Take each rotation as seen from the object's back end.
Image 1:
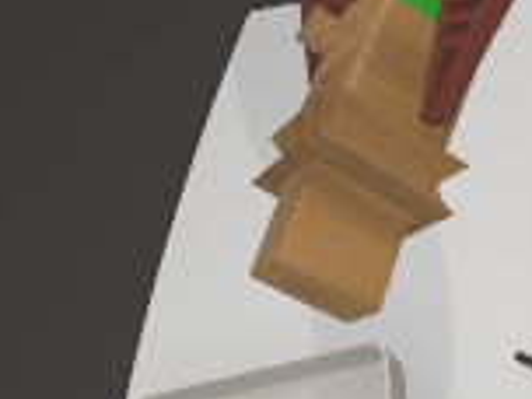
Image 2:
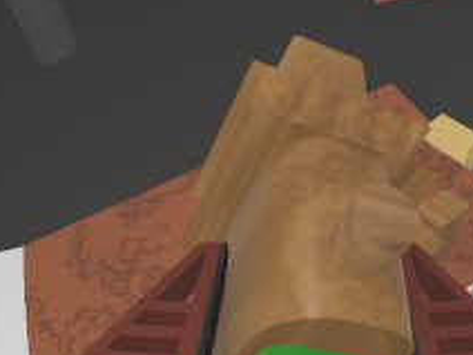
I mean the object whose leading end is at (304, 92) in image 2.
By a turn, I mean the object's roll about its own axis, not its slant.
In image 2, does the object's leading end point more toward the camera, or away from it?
away

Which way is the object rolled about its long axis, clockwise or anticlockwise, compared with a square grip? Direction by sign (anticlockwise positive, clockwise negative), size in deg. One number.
-25
